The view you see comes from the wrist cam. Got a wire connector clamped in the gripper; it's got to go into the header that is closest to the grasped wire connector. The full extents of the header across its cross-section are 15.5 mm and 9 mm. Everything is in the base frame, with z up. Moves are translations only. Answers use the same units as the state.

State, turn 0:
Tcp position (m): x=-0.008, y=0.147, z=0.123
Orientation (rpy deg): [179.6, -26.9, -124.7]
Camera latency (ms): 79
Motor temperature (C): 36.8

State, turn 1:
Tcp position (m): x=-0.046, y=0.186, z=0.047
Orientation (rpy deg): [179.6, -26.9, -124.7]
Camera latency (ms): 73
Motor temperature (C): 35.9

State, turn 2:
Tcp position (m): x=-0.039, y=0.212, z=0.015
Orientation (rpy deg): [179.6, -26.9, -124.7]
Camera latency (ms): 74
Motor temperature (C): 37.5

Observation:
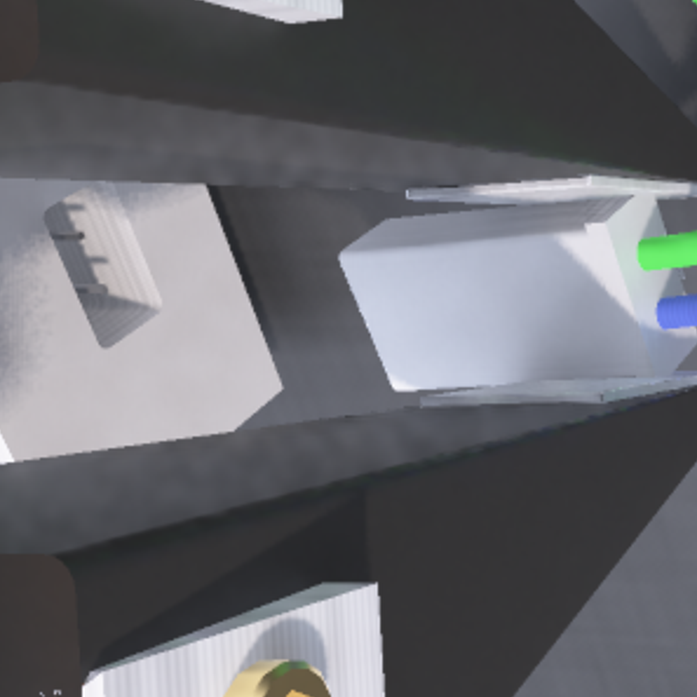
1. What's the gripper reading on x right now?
-0.039
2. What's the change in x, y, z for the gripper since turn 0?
x=-0.031, y=0.065, z=-0.108
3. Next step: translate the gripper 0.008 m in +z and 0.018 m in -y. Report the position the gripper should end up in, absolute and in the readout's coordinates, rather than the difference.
x=-0.039, y=0.194, z=0.023
